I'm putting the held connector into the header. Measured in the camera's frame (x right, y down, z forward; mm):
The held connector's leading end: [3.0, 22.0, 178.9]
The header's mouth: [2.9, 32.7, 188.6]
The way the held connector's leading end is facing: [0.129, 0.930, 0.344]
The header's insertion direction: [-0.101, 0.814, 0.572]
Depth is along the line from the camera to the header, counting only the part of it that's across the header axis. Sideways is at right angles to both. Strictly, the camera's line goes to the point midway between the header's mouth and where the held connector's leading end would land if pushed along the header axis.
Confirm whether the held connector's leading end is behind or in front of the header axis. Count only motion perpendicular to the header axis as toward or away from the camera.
In front

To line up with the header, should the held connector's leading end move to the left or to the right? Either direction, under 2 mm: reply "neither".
neither

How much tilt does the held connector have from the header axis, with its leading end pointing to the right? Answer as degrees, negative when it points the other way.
+14.7

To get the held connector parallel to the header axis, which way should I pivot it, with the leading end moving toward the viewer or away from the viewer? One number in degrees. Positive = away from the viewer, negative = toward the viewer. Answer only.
+13.4
